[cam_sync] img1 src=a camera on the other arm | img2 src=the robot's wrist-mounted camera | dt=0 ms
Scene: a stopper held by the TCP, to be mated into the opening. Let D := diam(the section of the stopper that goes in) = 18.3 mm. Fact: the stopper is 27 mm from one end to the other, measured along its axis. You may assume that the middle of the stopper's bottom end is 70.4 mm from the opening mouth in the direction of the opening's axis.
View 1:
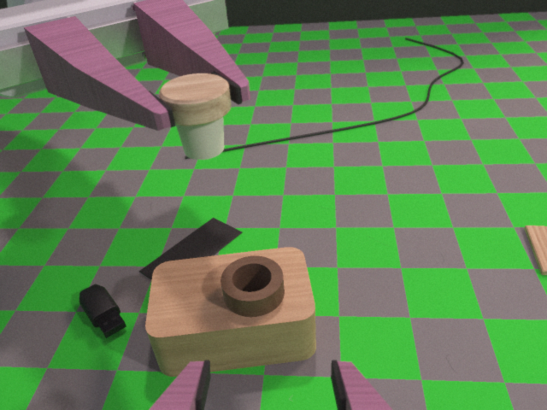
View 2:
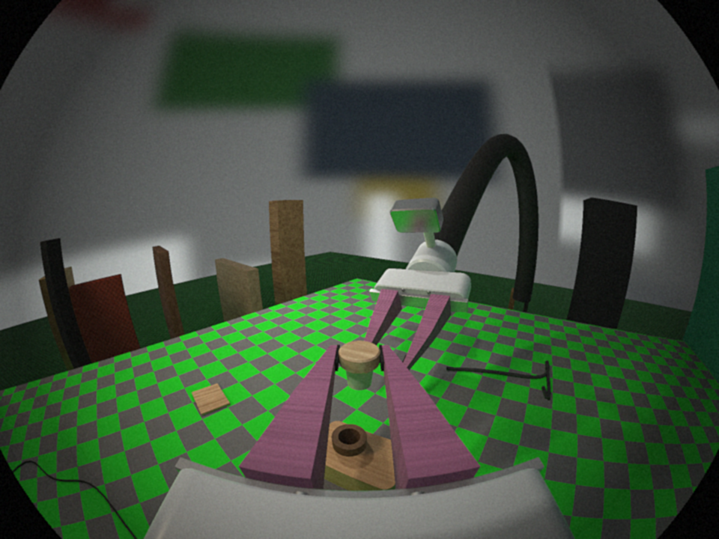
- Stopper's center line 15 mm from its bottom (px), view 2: (359, 365)
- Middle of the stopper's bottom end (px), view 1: (204, 149)
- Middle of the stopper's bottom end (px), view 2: (359, 382)
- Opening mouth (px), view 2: (349, 436)
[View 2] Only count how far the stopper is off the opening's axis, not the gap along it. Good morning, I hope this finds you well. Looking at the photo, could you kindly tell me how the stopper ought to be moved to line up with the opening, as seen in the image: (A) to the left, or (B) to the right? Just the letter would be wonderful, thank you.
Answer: A
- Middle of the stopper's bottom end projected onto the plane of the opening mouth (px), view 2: (359, 444)
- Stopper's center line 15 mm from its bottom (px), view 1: (198, 115)
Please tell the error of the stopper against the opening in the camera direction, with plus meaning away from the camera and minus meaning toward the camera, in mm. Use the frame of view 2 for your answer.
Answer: -9.2 mm
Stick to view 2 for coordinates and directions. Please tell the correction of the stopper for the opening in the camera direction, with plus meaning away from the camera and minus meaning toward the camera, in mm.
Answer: +9.2 mm
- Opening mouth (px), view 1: (251, 277)
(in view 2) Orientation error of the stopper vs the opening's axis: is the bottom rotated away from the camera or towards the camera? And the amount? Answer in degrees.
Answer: Towards, 1°
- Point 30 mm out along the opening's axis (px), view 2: (348, 413)
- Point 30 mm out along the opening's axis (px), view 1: (245, 229)
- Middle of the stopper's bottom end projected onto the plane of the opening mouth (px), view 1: (226, 274)
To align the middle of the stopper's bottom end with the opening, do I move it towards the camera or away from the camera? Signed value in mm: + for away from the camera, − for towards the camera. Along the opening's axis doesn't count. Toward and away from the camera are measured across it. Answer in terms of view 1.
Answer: -4.6
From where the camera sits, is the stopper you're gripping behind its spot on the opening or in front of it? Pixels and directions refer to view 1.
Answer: Behind
